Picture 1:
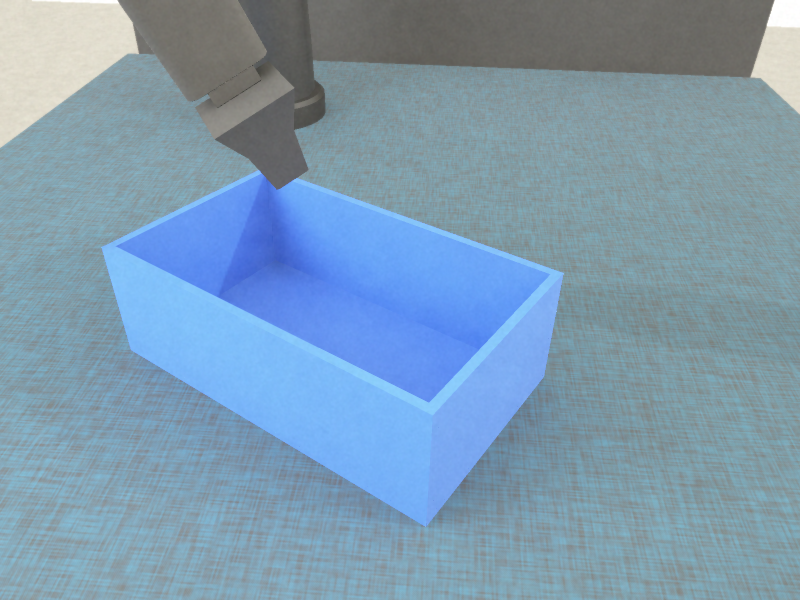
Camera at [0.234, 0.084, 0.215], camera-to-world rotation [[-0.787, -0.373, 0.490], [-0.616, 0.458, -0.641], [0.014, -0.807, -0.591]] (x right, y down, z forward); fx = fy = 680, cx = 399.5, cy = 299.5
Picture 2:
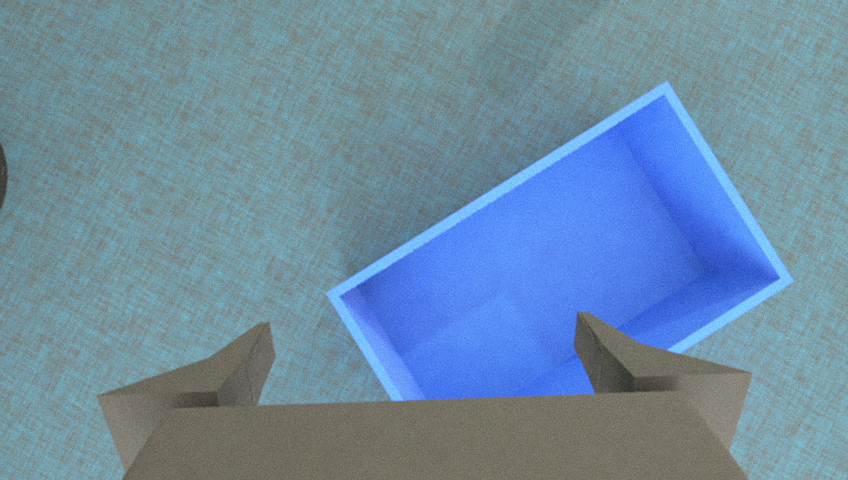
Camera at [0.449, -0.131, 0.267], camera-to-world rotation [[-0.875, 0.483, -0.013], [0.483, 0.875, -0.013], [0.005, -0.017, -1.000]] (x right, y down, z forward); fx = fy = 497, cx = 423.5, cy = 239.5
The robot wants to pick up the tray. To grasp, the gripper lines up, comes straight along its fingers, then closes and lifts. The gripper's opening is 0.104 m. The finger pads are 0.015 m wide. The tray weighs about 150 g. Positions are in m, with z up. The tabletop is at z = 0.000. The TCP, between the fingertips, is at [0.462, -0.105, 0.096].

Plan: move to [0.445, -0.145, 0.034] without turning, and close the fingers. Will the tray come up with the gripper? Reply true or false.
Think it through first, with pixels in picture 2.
Open fingertips: [303, 222] and [525, 215]
Their height above the table: 0.034 m
Way in: clear.
The fingers overlap it by 0.030 m from their tips.
Width at the pads: 0.056 m
Once gripped, the pads press on it head-on.
Weight: about 150 g
Center of mass: [539, 281]
The pads can hold that.
Answer: true

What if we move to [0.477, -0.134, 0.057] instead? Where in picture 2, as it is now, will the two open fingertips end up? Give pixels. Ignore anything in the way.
[237, 279] and [483, 270]

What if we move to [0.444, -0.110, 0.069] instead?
[328, 293] and [590, 285]

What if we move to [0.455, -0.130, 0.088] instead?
[263, 263] and [552, 254]

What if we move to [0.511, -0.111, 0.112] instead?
[110, 409] and [445, 397]

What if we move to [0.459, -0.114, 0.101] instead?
[261, 313] and [574, 302]

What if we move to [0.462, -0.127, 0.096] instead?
[241, 282] and [543, 272]

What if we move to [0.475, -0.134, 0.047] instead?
[249, 275] and [484, 267]

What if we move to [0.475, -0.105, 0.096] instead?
[240, 357] and [543, 346]
